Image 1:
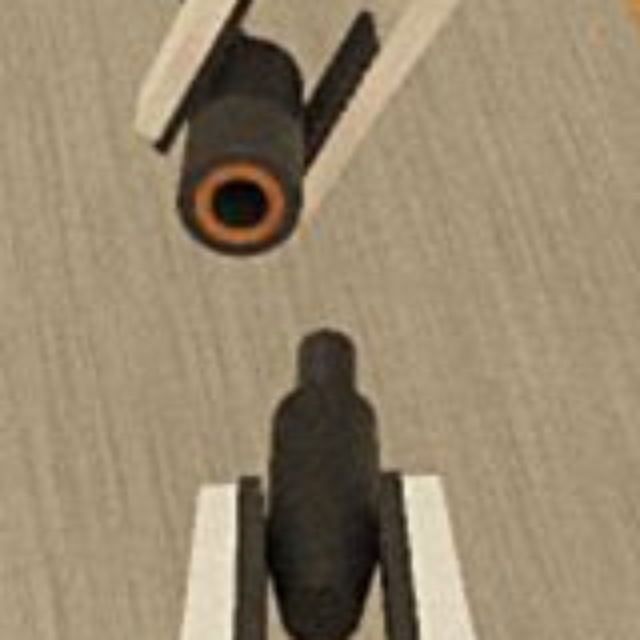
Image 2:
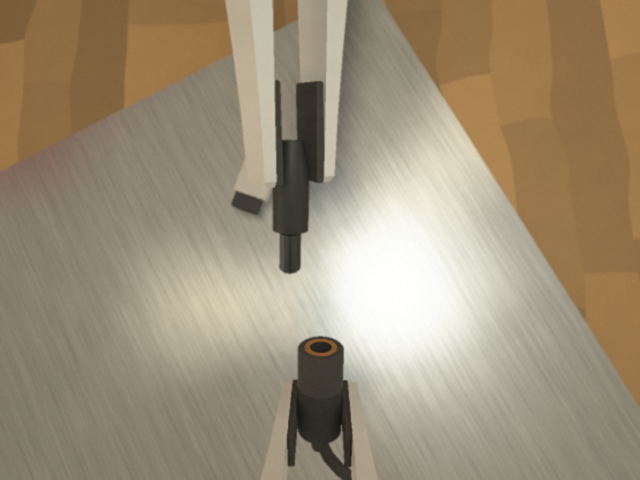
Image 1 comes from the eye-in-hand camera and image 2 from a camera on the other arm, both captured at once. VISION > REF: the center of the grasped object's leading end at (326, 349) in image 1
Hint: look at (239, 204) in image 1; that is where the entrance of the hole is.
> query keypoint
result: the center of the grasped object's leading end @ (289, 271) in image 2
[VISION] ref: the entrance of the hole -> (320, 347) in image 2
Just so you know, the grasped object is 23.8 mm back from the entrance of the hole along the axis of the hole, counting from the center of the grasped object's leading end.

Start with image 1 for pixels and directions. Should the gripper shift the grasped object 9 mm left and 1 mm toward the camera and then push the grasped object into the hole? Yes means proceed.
Yes. It's already straight, so go ahead.
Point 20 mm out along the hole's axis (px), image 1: (231, 314)
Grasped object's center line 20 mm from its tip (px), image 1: (323, 498)
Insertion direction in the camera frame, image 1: [0.00, -0.35, 0.94]
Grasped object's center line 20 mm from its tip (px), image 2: (290, 194)
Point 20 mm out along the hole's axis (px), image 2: (321, 280)
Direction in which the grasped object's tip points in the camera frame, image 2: [-0.03, 0.96, 0.28]
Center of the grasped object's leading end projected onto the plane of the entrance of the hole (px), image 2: (290, 352)
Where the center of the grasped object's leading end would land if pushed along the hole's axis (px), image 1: (324, 213)
